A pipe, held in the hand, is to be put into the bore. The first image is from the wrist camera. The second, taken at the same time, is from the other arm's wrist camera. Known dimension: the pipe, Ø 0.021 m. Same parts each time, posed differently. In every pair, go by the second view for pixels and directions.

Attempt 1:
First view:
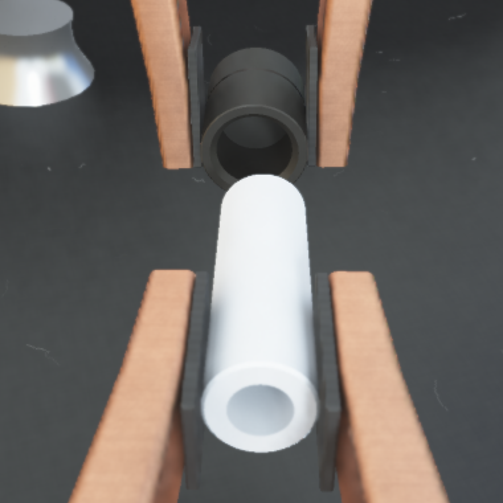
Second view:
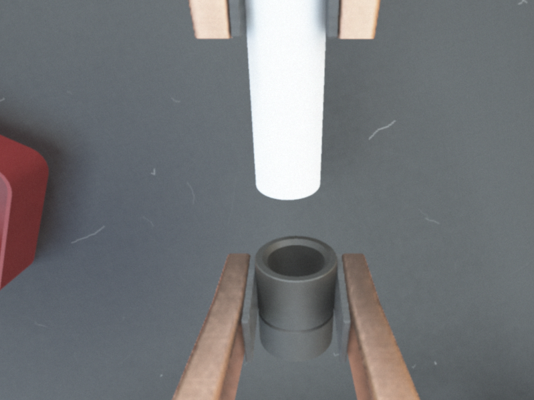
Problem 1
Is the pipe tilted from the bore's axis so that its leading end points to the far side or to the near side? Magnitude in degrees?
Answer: 5° to the far side

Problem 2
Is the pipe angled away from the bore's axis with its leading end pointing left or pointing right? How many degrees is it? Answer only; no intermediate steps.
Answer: 0°
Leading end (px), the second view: (288, 182)
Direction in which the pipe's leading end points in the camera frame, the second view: [0.00, 0.80, 0.60]
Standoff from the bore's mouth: 29.6 mm

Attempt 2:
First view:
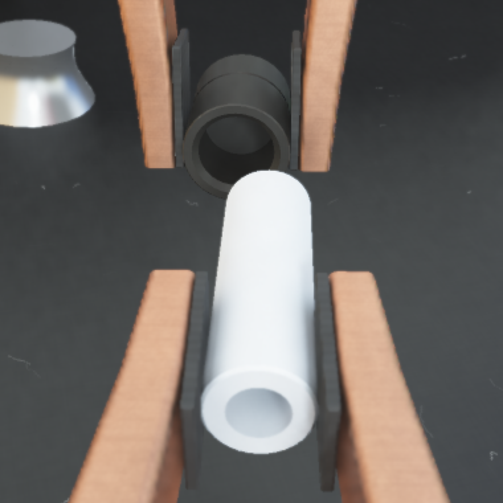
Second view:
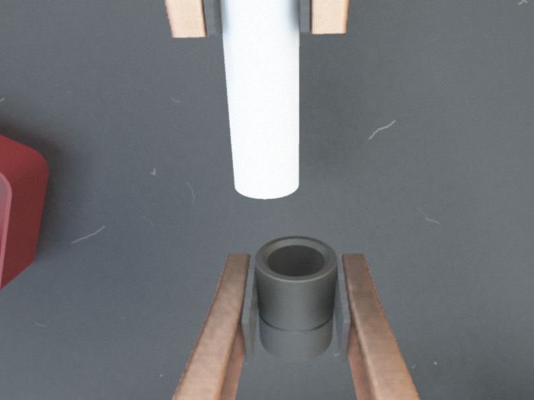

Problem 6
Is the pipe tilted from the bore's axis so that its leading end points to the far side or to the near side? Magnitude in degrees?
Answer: 0°

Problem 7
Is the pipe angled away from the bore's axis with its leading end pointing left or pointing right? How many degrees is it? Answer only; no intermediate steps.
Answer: 0°
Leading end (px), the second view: (266, 184)
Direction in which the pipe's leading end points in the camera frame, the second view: [0.00, 0.85, 0.53]
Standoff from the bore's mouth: 28.8 mm
